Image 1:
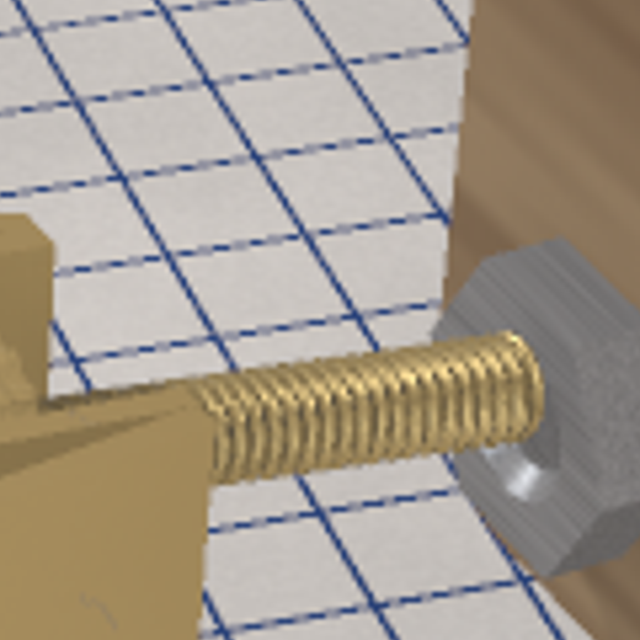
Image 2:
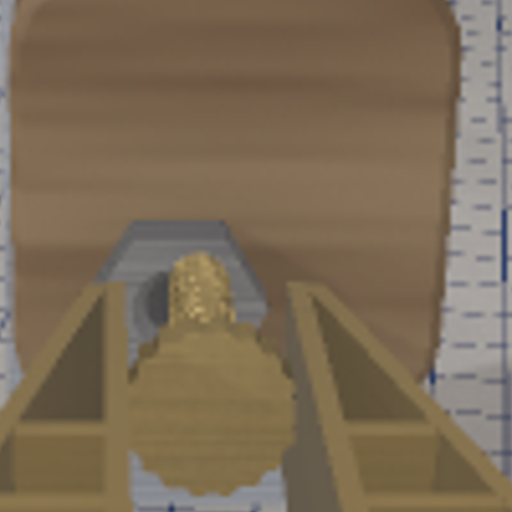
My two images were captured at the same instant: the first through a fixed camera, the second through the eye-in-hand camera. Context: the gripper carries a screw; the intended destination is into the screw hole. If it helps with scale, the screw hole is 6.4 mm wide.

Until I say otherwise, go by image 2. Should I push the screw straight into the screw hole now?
Not yet. Tilt the screw's tail end 8° away from the viewer, pivoting on its leading end. Move the screw 2.2 mm to the left and 3.7 mm away from the viewer. Then slide it straight in.

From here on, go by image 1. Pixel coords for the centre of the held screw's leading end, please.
[516, 386]

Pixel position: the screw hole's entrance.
[514, 419]

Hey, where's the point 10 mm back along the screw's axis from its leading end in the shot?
[352, 410]

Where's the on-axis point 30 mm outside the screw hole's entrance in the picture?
[14, 563]

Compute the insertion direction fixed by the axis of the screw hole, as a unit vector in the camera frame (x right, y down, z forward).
[0.90, -0.25, 0.36]

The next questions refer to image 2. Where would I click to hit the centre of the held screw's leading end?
[199, 281]

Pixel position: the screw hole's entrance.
[178, 311]

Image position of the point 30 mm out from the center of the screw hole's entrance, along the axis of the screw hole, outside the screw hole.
[189, 466]

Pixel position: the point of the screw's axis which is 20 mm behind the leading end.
[204, 350]

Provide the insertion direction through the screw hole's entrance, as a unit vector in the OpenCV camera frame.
[0.00, -0.48, 0.88]

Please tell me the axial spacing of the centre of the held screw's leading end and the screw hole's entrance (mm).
1.5

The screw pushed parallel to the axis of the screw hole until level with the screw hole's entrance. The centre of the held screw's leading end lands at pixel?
[198, 275]

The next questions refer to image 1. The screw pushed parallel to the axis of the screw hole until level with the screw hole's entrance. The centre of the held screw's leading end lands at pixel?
[540, 380]
